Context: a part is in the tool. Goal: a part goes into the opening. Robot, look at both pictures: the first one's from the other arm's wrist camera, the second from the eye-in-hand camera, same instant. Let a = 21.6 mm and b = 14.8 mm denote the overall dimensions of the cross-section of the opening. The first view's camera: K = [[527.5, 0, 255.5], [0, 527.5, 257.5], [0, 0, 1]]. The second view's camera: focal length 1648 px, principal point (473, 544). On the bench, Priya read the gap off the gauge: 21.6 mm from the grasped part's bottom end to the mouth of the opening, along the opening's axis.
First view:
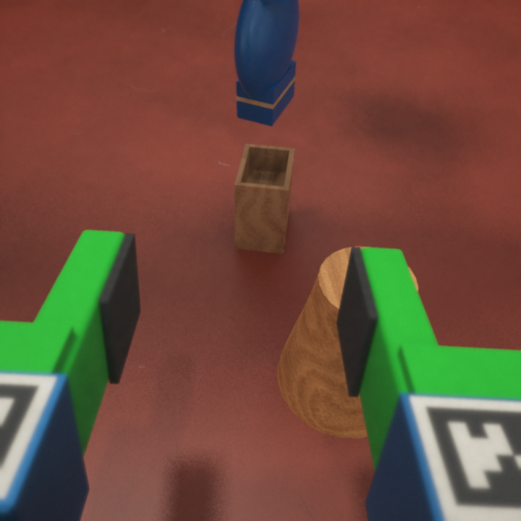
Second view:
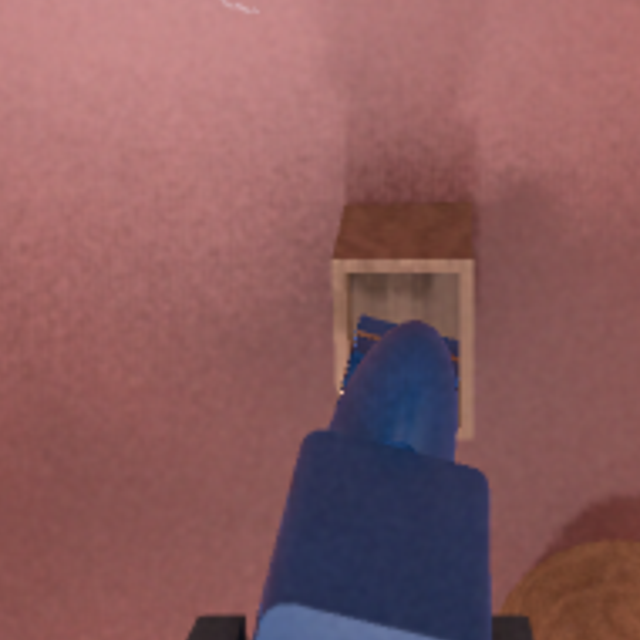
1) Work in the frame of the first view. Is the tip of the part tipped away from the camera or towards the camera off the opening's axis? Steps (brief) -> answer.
If it were straight, the part would be seen about 60° from end-on
It's seen about 58° from end-on
Its rear end leans 60 - 58 = 2° towards the camera, so its tip points away from the camera
Answer: away
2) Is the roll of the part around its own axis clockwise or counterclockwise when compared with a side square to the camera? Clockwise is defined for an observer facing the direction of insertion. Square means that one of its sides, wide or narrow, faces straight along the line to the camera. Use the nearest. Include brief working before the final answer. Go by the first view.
Across its tip, its midline runs from (249, 104) to (282, 112)
Square to the camera, that would run from (248, 107) to (283, 108)
So it's rolled about 22° clockwise
Answer: clockwise
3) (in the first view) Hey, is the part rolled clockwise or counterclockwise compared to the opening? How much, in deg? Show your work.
Across its tip, its midline runs from (249, 104) to (282, 112)
Matched to the opening, that would run from (248, 106) to (283, 109)
So it's rolled about 16° clockwise
Answer: clockwise, 16°
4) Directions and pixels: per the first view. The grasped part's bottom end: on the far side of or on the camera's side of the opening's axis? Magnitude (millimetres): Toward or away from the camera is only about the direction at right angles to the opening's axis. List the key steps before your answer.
The first view: tip at (266, 108), opening at (265, 165)
The second view: tip at (390, 396), opening at (403, 352)
Let g be the gap along the axis, d the offset away from the first view's camera, and s the offset to the right in the first view
s ≈ -0.8 mm
In the first view it looks 18.6 mm out along the axis: 0.81 g + 0.58 d = 18.6
In the second view it looks 5.4 mm out along the axis: 0.32 g - 0.93 d - 0.18 s = 5.4
Solving: g = 21.7 mm, d = 1.8 mm
Answer: far side, 1.8 mm
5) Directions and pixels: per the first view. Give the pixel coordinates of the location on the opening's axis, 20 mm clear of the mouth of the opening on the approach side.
(268, 115)
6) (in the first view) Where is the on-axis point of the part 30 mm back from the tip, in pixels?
(268, 15)
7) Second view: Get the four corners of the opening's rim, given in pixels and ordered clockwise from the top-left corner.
(345, 273), (459, 272), (459, 427), (350, 427)
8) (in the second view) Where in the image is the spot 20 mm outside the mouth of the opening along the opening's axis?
(399, 405)
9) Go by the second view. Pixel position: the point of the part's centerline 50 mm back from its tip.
(367, 601)
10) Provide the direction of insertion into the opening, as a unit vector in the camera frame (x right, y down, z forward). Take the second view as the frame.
[-0.01, -0.43, 0.90]
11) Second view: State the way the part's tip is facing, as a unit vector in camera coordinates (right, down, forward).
[0.00, -0.46, 0.89]
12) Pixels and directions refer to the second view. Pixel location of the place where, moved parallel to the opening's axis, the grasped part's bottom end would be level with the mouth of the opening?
(396, 339)
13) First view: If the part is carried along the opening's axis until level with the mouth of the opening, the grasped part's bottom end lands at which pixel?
(263, 162)
